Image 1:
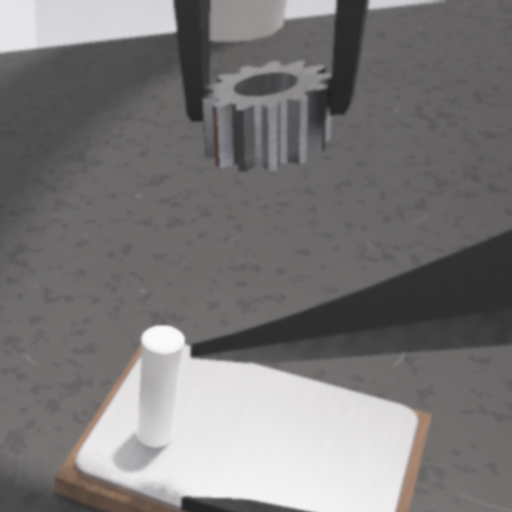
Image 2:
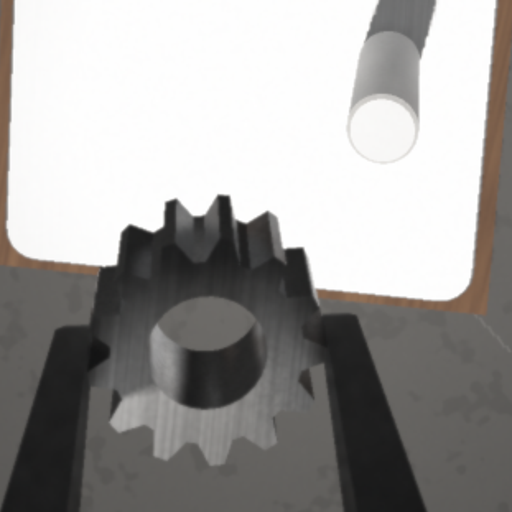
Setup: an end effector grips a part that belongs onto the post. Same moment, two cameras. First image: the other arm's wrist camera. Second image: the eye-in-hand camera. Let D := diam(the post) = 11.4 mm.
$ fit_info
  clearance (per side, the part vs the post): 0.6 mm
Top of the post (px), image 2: (382, 130)
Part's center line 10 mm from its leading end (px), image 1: (265, 98)

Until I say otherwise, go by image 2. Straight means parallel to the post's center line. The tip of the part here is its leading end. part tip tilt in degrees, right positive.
-9

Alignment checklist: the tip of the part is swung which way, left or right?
left
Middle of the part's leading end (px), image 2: (206, 299)

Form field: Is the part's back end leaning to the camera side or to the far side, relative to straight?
The back end leans 2° to the camera side.

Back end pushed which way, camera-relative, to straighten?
Away from the camera.
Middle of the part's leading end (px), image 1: (265, 144)

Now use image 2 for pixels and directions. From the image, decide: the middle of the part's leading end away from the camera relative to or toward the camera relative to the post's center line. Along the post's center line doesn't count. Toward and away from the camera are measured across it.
Away

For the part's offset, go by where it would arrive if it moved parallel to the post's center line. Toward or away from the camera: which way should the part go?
Toward the camera
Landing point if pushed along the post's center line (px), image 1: (230, 350)

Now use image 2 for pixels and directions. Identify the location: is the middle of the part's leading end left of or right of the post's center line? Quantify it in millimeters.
18 mm left

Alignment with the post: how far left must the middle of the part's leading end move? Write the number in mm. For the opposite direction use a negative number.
-18
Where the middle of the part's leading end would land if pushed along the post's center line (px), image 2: (264, 133)
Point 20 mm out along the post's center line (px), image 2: (378, 177)
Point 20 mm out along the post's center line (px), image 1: (168, 277)
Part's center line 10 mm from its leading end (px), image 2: (207, 340)
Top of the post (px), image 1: (163, 337)

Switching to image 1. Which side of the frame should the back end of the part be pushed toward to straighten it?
Right

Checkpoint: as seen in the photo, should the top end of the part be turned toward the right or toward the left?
right

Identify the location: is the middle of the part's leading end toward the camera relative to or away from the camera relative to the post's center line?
Toward

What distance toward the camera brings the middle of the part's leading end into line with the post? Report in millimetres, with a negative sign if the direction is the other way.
-3
